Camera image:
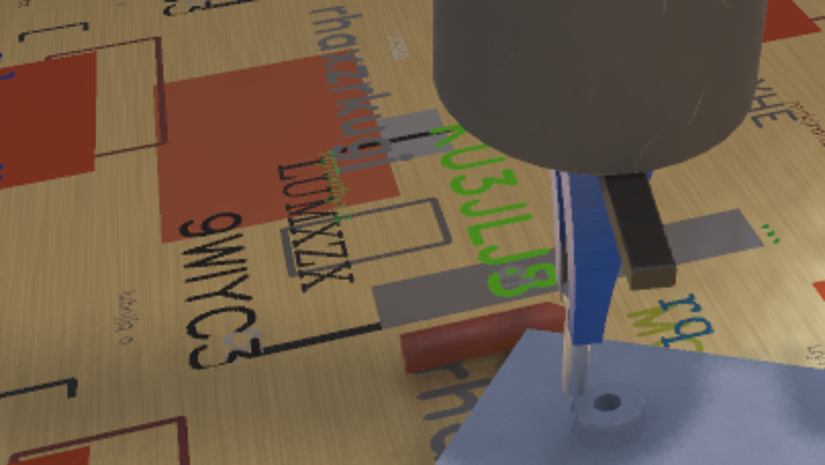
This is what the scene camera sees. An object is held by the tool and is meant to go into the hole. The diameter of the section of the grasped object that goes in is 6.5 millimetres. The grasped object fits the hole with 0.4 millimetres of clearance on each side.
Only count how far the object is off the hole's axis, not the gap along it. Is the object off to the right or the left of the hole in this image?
The left
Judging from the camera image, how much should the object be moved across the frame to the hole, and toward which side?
7.8 mm toward the right
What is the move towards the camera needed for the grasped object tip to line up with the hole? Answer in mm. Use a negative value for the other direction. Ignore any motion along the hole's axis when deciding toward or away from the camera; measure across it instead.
+3.2
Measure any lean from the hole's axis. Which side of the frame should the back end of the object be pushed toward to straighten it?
Left
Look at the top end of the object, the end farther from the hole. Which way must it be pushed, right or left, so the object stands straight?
Left
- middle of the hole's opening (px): [607, 402]
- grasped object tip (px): [574, 386]
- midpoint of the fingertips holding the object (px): [578, 312]
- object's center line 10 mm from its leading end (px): [575, 358]
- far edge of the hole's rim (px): [606, 394]
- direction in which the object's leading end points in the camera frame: [-0.06, 0.84, 0.54]
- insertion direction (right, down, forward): [0.08, 0.93, 0.36]
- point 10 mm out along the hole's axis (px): [603, 368]
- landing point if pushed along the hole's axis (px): [575, 398]
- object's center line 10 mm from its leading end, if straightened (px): [570, 352]
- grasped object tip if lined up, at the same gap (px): [606, 390]
